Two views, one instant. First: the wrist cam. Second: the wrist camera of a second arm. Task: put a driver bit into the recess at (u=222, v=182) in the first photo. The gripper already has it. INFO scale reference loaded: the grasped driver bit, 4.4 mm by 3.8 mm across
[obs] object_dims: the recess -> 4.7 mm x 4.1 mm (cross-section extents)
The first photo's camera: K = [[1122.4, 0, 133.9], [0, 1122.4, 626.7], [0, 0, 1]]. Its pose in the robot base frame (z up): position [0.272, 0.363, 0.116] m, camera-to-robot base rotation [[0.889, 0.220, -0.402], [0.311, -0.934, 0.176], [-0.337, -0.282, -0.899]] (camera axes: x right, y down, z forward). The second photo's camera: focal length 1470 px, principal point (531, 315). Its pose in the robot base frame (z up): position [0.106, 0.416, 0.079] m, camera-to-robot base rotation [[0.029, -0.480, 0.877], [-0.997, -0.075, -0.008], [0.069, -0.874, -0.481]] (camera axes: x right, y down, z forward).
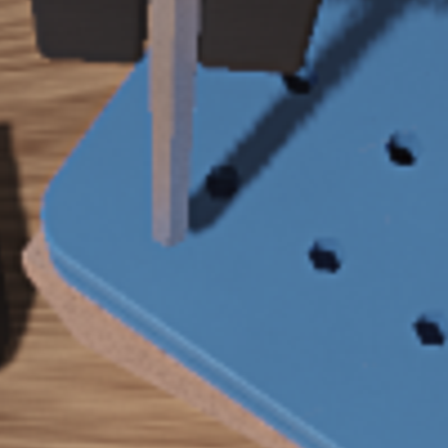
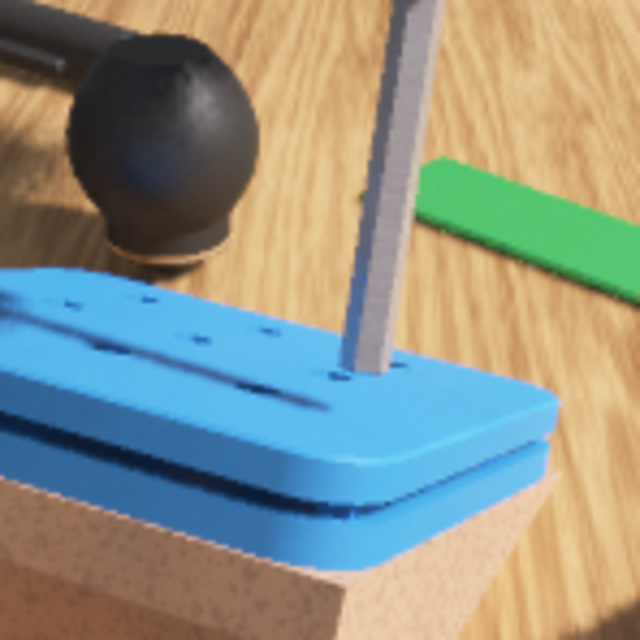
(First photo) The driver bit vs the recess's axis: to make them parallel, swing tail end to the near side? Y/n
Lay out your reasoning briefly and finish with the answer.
Leading end at (169, 230)
30 mm back along its center line: (173, 74)
If it were straight, that would be at (175, 90)
The difference has a component of 15.6 px to the far side
At about 11.2 px/mm, that's 15.6 / 11.2 = 1.4 mm
Its tail end leans asin(1.4 / 30) = 3° that way, so its leading end points to the near side
=> Yes
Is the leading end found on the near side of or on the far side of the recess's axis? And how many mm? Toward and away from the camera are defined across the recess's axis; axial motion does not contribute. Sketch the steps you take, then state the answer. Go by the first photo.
The first photo: leading end at (169, 230), recess at (222, 182)
The second photo: leading end at (363, 370), recess at (258, 389)
Let g be the gap along the axis, d the offset away from the first photo's camera, and s the offset to the right in the first photo
s ≈ -5.5 mm
In the first photo it looks -5.8 mm out along the axis: 0.42 g + 0.91 d + 0.04 s = -5.8
In the second photo it looks 3.1 mm out along the axis: 0.98 g - 0.01 d + 0.19 s = 3.1
Solving: g = 4.1 mm, d = -8.0 mm
=> Near side, 8.0 mm
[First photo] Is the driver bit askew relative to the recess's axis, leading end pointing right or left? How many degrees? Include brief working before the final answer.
Leading end at (169, 230)
30 mm back along its center line: (173, 74)
If it were straight, that would be at (175, 90)
The difference has a component of 3.8 px left
At about 11.51 px/mm, that's 3.8 / 11.51 = 0.3 mm
Its tail end leans asin(0.3 / 30) = 1° that way, so its leading end points right
=> Right, 1 deg
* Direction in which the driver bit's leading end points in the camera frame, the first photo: [0.02, 0.10, 0.99]
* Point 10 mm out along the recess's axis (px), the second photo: (279, 279)
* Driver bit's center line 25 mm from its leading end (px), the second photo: (407, 80)
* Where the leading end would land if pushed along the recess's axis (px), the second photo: (353, 417)
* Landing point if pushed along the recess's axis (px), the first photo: (169, 245)
